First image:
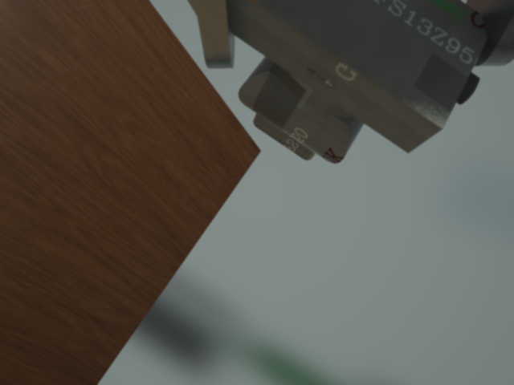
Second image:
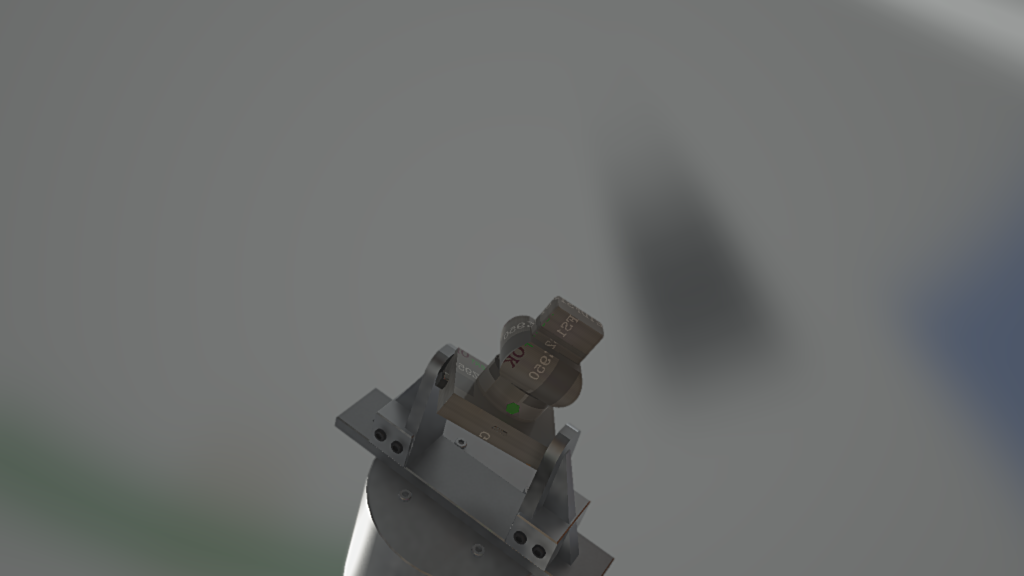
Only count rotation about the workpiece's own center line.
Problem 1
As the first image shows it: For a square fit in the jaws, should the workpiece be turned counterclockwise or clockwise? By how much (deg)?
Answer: Counterclockwise, 32 deg
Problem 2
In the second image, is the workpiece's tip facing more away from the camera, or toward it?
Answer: Toward
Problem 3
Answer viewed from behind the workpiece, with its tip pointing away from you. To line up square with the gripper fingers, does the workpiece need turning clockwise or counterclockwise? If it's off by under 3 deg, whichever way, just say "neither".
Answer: Counterclockwise
